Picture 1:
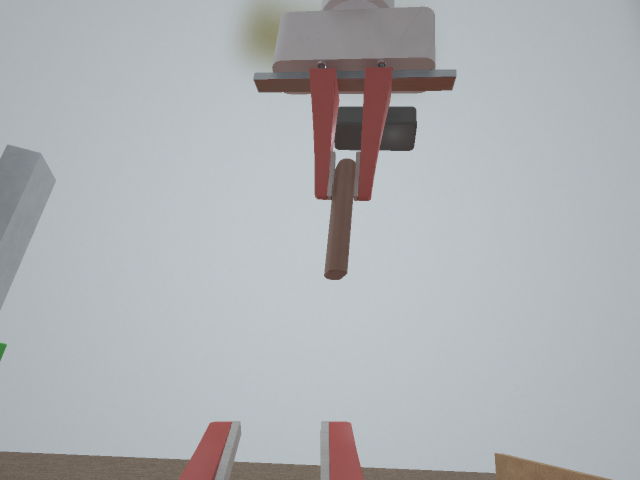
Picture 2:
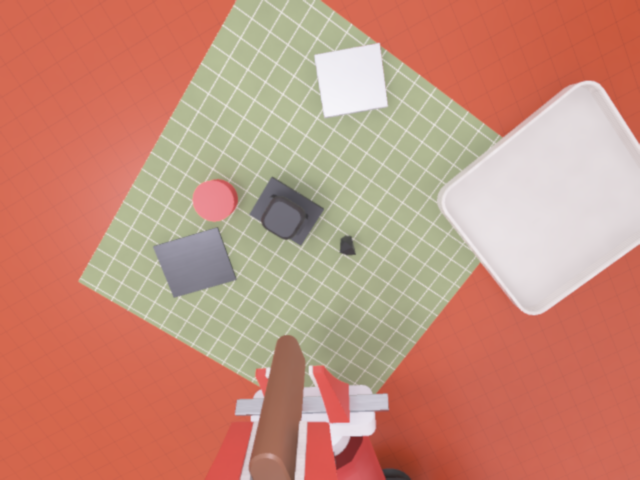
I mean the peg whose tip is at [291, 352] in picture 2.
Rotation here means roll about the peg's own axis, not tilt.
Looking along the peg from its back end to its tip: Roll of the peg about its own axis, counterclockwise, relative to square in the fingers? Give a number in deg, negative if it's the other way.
20

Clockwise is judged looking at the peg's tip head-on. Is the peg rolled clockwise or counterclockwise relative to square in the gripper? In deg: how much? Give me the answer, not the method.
clockwise, 20°

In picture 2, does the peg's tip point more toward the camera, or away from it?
away

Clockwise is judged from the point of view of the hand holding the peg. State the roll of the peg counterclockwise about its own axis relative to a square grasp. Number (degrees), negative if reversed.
20
